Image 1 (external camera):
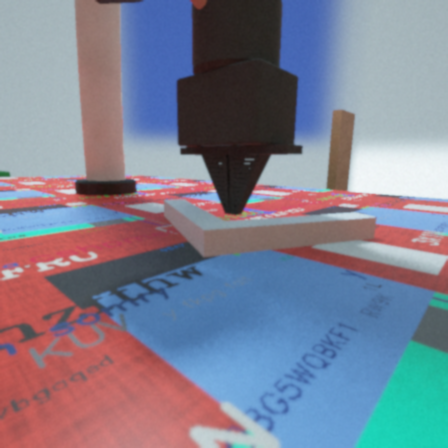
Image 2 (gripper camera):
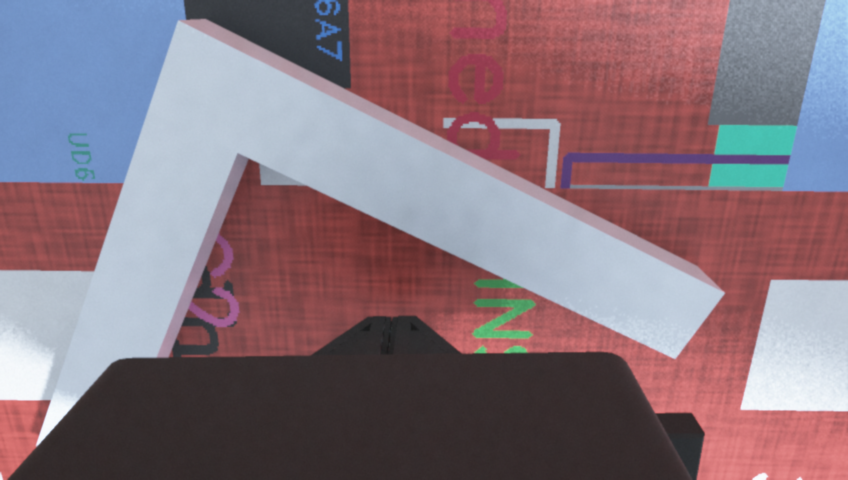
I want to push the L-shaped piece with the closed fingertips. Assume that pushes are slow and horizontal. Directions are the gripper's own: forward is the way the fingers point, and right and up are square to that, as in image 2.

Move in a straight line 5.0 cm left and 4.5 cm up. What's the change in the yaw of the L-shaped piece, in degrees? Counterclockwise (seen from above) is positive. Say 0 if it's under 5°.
0

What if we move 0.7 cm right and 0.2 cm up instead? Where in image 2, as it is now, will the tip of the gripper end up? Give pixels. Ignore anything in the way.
(424, 321)
